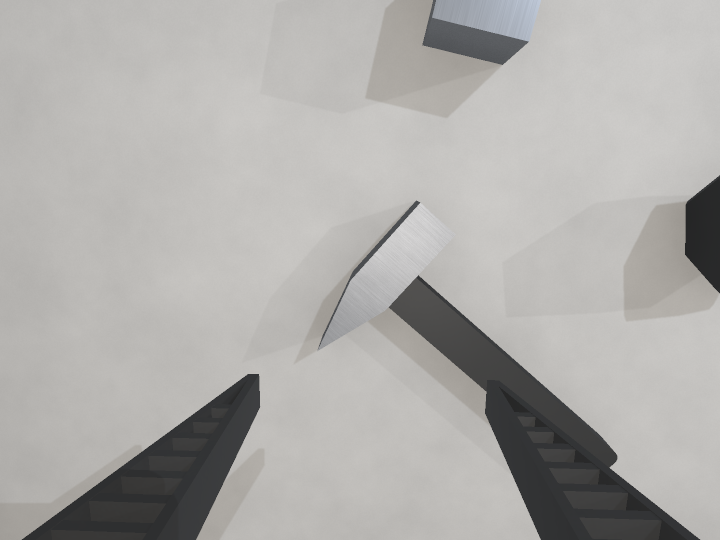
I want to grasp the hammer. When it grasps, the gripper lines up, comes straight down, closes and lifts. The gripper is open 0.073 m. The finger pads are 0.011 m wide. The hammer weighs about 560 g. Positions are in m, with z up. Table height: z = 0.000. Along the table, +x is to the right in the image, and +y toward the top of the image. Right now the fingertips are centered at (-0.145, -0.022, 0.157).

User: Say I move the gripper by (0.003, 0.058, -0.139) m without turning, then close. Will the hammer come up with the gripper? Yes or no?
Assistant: No

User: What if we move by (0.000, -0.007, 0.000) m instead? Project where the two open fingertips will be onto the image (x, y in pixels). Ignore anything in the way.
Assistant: (260, 410) and (485, 416)

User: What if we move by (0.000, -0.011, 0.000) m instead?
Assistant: (259, 421) and (483, 427)

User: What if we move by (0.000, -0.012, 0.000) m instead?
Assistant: (261, 424) and (484, 430)

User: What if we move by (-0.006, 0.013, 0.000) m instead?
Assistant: (240, 352) and (469, 358)
